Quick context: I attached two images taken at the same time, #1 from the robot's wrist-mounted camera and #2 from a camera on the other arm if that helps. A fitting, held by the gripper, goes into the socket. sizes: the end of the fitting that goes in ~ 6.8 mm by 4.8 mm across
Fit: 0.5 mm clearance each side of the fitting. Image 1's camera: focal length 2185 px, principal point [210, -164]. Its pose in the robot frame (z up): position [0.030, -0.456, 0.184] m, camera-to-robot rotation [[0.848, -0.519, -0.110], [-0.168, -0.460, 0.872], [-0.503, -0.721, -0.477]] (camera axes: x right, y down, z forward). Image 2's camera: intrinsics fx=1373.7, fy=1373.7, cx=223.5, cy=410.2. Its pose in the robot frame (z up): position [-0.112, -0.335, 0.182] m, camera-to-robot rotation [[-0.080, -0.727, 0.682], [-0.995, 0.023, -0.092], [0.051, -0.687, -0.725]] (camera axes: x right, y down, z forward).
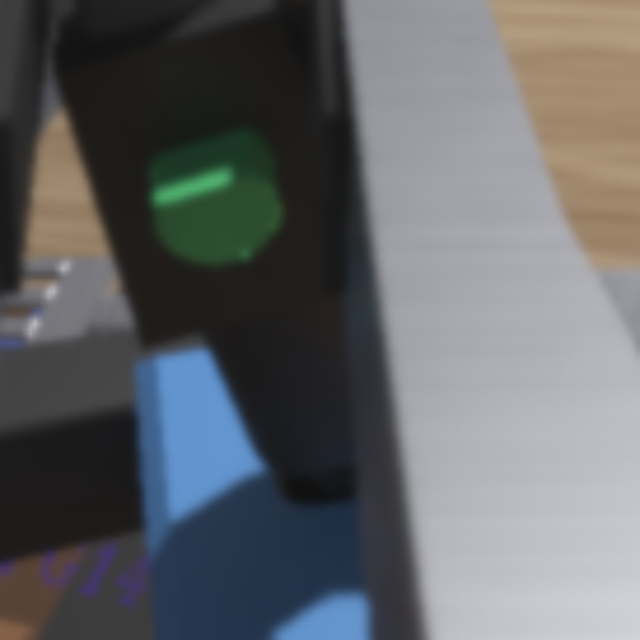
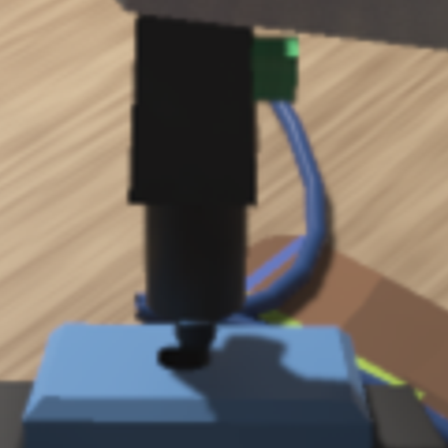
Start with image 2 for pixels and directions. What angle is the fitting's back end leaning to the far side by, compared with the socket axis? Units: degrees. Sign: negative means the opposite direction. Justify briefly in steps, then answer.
If it were straight, the fitting would be seen about 69° from end-on
It's seen about 58° from end-on
Its back end leans 69 - 58 = 11° to the near side, so its tip points to the far side
Answer: -11
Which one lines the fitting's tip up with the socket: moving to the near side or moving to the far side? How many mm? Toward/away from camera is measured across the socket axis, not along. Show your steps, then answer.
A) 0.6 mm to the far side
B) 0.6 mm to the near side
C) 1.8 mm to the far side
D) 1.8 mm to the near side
Image 2: tip at [196, 336], socket at [183, 357]
Image 1: tip at [354, 463], socket at [330, 471]
Let g be the gap along the axis, d the offset away from image 2's camera, and s the offset to the right in image 2
s ≈ 1.4 mm
In image 2 it looks 2.3 mm out along the axis: 0.93 g + 0.37 d = 2.3
In image 1 it looks 1.8 mm across the axis (right is positive): 1.0 d + 0.03 s = 1.8
Solving: g = 1.8 mm, d = 1.8 mm
Answer: D
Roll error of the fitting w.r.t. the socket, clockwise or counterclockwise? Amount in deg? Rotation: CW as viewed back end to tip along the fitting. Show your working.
Across its tip, its midline runs from [178, 336] to [214, 337]
Matched to the socket, that would run from [178, 336] to [214, 336]
So it's rolled about 2° clockwise
Answer: Clockwise, 2°
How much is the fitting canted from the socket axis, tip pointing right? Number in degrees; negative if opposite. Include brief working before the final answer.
Tip at [196, 336]
30 mm back along its center line: [196, 79]
If it were straight, that would be at [198, 64]
The difference has a component of 2.2 px left
At about 9.87 px/mm, that's 2.2 / 9.87 = 0.2 mm
Its back end leans asin(0.2 / 30) = 0° that way
Answer: 0
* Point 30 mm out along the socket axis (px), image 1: [277, 128]
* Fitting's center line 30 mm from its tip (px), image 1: [217, 133]
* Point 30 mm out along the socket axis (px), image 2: [184, 85]
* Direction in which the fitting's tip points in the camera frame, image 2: [-0.01, 0.82, 0.57]
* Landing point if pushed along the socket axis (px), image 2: [196, 351]
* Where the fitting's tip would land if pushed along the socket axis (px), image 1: [357, 482]
